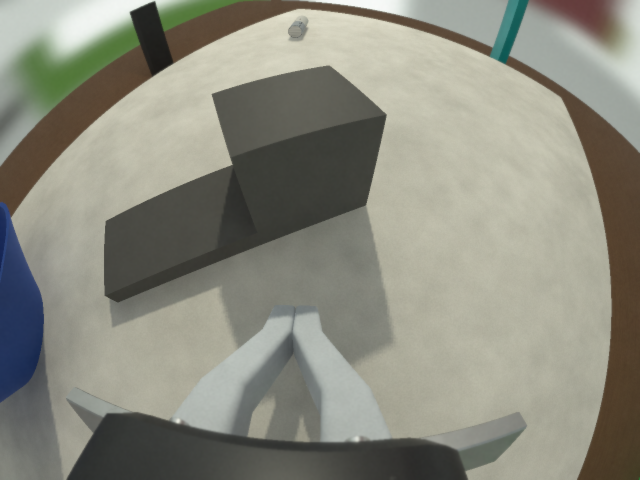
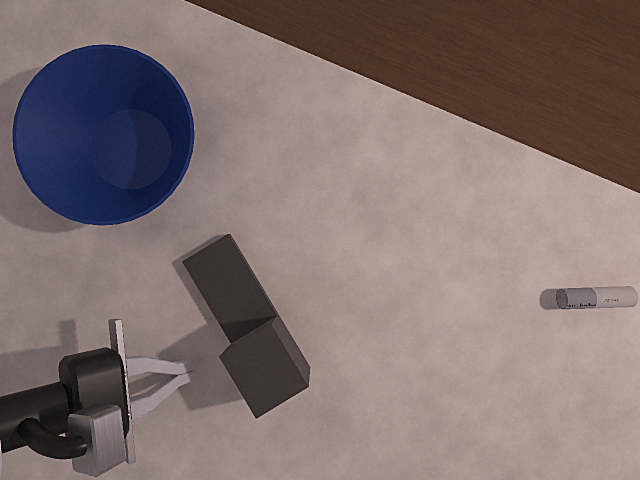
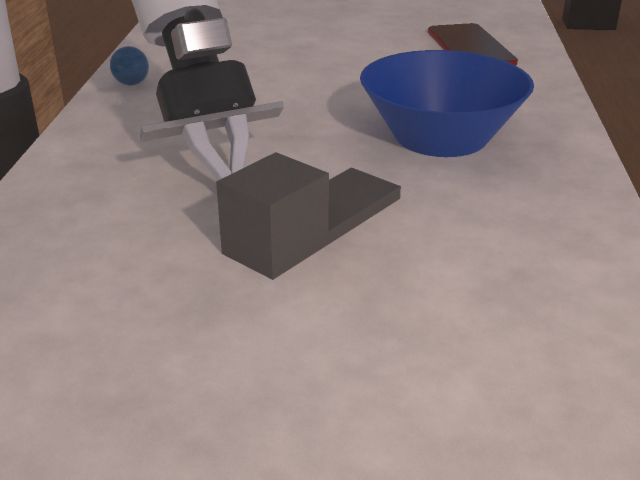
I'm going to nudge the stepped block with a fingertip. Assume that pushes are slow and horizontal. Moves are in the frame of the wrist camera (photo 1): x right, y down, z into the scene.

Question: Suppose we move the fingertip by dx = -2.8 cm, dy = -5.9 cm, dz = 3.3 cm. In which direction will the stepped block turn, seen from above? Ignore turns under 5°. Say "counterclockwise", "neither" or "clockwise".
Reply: clockwise
